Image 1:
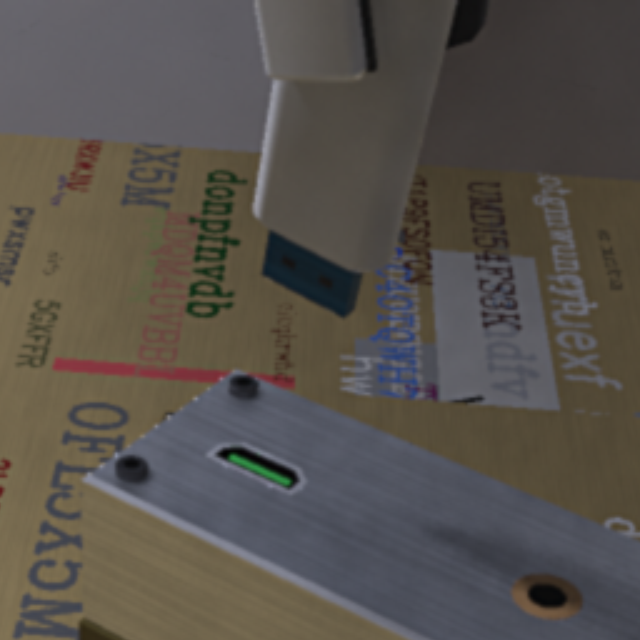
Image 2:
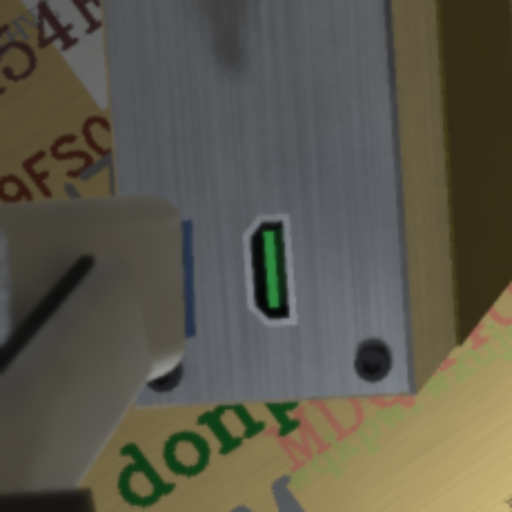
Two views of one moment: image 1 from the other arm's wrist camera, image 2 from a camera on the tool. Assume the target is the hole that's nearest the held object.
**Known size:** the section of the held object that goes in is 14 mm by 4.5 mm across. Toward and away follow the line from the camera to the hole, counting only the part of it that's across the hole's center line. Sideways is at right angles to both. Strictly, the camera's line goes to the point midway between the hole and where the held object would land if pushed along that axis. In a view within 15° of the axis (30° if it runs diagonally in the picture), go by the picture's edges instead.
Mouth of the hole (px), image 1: (259, 465)
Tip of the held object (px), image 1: (310, 291)
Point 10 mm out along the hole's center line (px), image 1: (264, 411)
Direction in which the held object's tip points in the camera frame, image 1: [-0.11, 0.63, 0.77]
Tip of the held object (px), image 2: (175, 278)
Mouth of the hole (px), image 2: (269, 270)
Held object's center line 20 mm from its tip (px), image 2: (107, 294)
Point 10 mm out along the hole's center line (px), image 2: (244, 285)
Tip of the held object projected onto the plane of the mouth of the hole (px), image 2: (268, 229)
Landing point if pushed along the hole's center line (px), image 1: (290, 481)

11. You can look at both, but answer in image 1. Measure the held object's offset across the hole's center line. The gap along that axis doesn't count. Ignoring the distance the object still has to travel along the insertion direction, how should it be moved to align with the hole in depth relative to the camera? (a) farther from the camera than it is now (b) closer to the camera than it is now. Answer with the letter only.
a

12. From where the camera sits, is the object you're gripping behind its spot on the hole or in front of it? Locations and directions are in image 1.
In front

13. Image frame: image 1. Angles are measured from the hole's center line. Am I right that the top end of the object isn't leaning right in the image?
No

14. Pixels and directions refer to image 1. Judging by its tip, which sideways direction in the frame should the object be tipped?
Right

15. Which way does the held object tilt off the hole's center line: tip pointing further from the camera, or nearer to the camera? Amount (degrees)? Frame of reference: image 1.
Further, 6.7°

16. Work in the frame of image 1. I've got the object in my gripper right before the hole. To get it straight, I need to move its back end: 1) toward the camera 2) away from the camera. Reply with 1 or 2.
2
